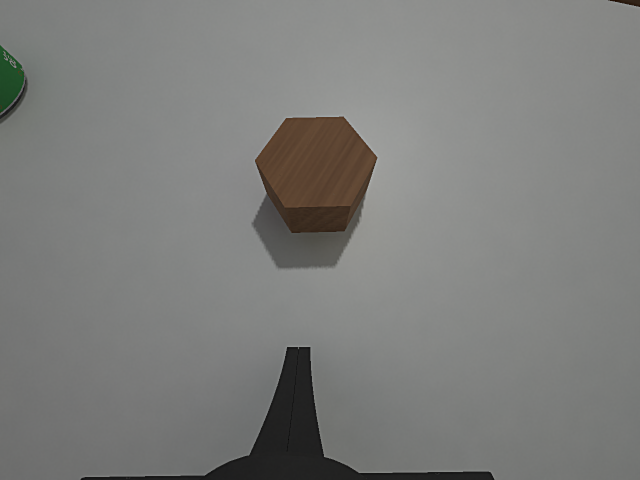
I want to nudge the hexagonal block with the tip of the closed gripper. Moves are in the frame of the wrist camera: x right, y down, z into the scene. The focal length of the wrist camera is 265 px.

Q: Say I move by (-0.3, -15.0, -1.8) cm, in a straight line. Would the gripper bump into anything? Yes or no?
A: No

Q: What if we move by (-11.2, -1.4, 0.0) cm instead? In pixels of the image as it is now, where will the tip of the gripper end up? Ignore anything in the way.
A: (79, 327)

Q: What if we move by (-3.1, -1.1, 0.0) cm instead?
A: (237, 333)
